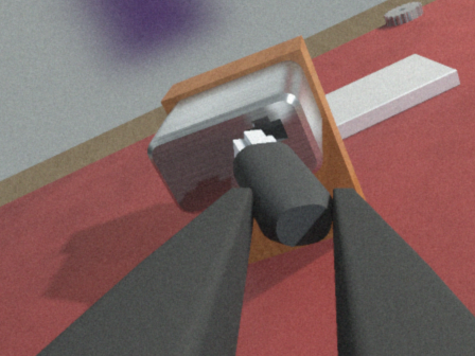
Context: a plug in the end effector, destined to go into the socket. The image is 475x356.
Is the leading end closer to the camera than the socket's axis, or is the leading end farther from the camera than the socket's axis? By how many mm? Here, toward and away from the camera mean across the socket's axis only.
0.4 mm closer
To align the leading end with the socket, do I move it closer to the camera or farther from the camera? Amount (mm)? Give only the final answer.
0.4 mm farther
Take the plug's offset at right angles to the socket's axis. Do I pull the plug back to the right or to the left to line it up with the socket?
right
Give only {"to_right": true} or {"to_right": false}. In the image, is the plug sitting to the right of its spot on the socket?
{"to_right": false}
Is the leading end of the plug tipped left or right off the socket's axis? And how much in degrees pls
15.7° left
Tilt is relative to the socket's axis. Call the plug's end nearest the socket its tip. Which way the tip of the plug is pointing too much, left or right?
It points too much to the left.
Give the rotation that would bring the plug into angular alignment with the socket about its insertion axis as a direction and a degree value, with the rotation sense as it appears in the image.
anticlockwise 20.8 deg
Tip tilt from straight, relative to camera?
9.9° away from the camera.
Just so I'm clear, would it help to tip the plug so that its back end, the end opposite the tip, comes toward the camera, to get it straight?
No
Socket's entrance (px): (266, 134)
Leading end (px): (253, 148)
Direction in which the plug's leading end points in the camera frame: [-0.30, -0.36, 0.88]
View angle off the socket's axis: 23.6°
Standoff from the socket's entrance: 13.0 mm
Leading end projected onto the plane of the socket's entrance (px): (257, 131)
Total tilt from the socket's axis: 18.5°
